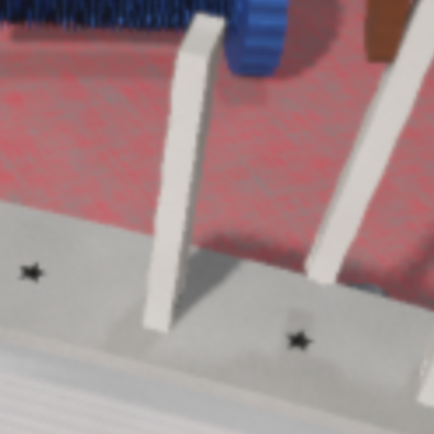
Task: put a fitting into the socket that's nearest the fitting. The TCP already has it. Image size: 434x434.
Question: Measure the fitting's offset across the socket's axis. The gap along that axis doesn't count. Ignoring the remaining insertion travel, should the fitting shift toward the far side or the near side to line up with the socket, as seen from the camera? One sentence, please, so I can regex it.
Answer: It should shift toward the near side.
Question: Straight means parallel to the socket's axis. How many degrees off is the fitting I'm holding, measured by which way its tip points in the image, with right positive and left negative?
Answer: -6.1°
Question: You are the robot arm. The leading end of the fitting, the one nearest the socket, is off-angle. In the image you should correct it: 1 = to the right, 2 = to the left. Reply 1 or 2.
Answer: 1
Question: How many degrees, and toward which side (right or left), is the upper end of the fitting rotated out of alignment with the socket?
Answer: 6.1° to the right
